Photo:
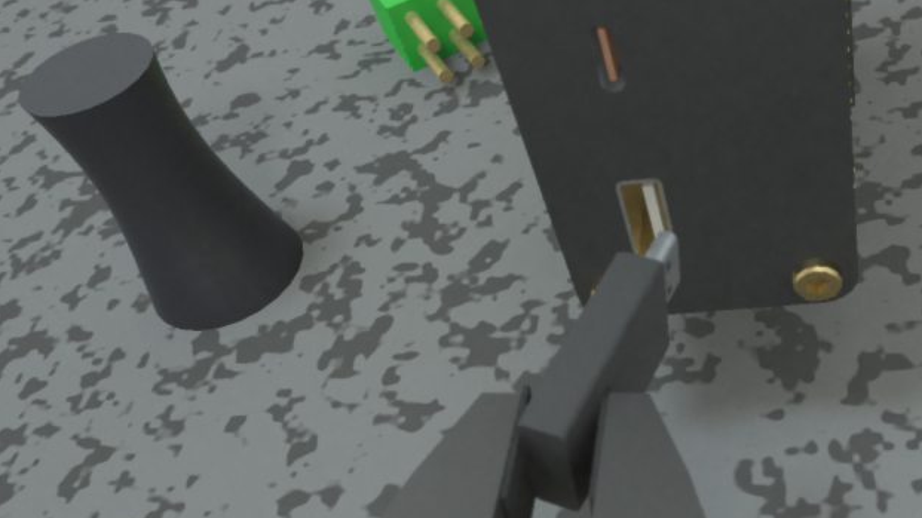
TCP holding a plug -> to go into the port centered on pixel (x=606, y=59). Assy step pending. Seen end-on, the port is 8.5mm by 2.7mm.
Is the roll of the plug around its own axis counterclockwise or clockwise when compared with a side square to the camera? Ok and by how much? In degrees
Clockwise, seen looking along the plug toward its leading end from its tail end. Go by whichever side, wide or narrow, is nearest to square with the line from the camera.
Counterclockwise, 23°
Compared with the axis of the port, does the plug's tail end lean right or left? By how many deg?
Left, 19°
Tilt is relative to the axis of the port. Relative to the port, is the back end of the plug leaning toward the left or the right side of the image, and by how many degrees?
Toward the left side, 19 degrees
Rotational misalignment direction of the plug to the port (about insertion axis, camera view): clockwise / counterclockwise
clockwise
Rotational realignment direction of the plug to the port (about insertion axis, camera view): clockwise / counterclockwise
counterclockwise
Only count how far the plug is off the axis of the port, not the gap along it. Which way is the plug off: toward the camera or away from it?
Away from the camera, 14.8 mm.
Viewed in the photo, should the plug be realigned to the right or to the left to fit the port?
Left
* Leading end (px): (669, 256)
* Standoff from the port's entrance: 14.3 mm
